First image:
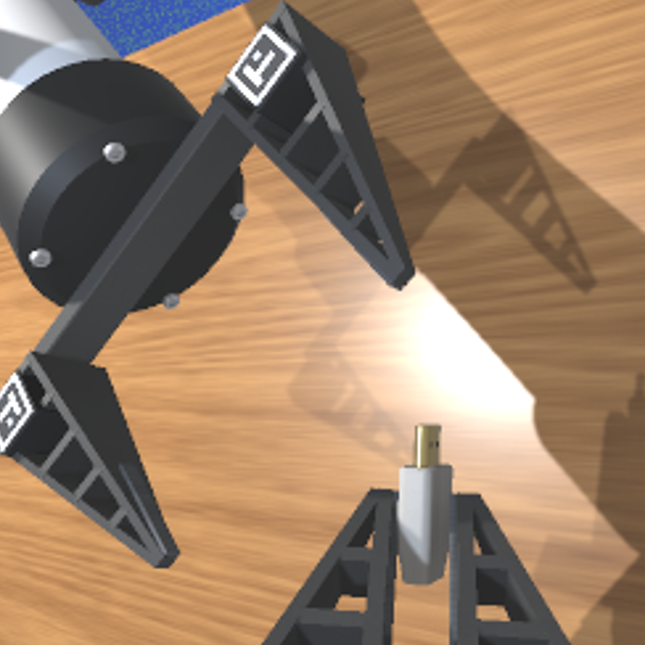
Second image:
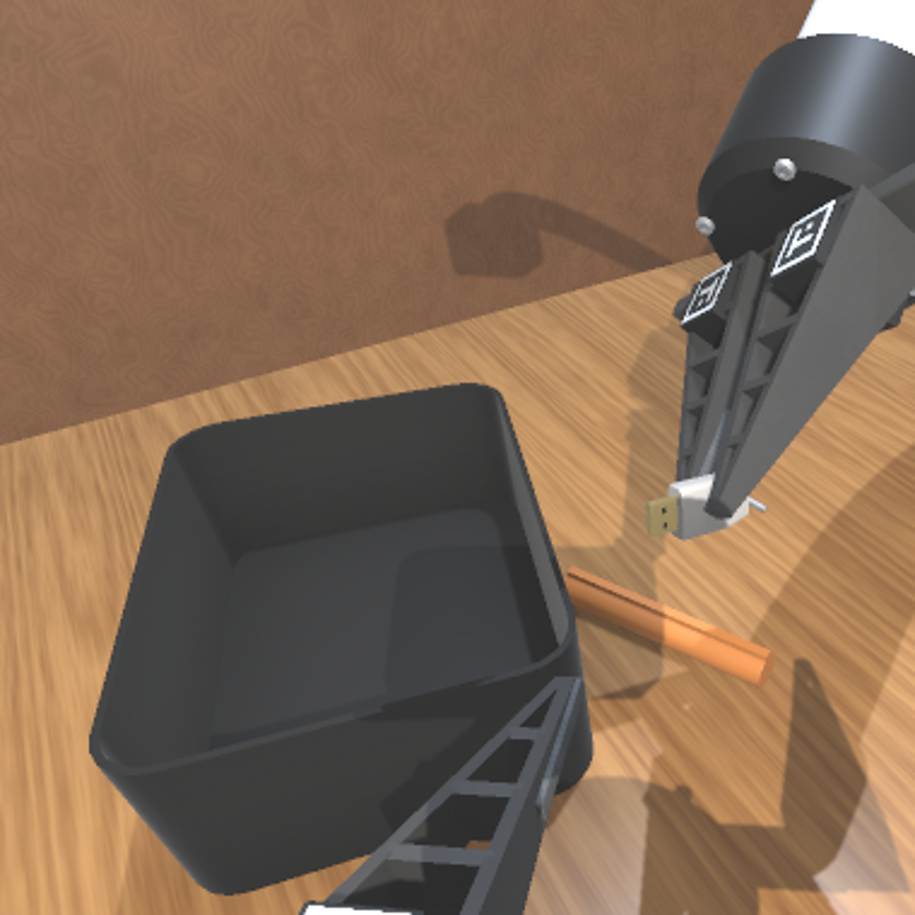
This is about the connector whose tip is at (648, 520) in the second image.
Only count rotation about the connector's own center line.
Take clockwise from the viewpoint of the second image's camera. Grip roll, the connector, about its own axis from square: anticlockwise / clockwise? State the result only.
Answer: clockwise
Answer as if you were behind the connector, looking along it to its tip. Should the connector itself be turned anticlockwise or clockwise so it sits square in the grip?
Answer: clockwise
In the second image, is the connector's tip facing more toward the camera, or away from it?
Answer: toward
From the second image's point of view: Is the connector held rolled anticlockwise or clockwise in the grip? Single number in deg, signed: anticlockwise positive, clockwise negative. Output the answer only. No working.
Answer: -20.2
